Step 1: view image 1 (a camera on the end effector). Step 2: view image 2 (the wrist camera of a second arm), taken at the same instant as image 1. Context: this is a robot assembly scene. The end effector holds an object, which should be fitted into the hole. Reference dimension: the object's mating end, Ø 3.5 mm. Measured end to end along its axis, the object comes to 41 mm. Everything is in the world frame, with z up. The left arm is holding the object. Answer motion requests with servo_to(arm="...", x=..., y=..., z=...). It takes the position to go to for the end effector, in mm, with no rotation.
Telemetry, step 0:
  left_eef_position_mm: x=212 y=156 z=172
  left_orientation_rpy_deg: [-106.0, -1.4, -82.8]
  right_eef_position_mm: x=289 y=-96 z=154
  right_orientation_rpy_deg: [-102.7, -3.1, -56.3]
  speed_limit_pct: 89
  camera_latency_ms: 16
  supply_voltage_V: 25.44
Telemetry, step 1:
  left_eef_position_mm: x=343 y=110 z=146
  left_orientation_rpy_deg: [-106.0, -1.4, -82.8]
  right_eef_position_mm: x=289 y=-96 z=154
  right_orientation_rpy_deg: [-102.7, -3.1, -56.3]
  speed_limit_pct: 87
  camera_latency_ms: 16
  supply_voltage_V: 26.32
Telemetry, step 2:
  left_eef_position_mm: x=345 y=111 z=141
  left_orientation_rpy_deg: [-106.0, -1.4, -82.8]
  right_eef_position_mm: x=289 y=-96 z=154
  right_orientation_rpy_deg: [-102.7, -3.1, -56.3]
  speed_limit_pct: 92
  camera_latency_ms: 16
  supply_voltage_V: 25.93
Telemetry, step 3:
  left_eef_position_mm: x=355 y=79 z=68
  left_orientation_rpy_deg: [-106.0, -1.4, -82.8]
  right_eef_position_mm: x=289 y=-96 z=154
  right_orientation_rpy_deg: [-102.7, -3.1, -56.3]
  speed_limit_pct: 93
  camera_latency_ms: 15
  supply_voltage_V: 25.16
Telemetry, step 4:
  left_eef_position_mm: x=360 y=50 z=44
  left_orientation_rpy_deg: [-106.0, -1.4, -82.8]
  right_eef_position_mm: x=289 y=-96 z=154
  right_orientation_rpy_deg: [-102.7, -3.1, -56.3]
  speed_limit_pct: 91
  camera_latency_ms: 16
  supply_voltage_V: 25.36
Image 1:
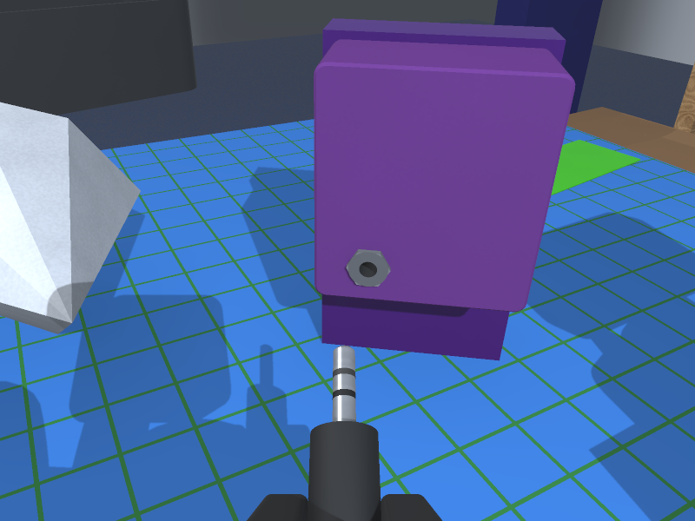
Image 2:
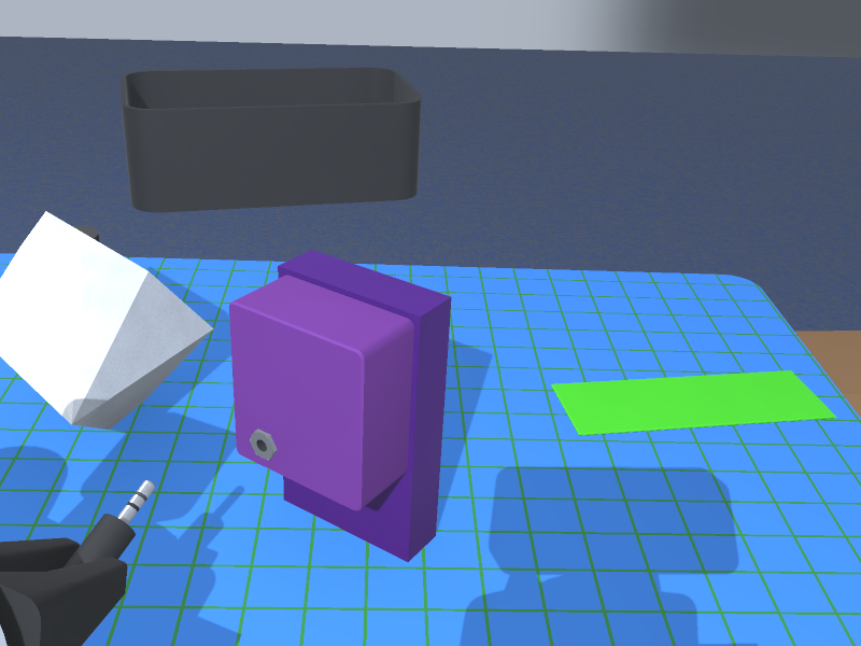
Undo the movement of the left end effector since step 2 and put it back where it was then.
servo_to(arm="left", x=345, y=111, z=141)
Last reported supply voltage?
25.36 V
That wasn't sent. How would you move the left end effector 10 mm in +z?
servo_to(arm="left", x=360, y=50, z=54)
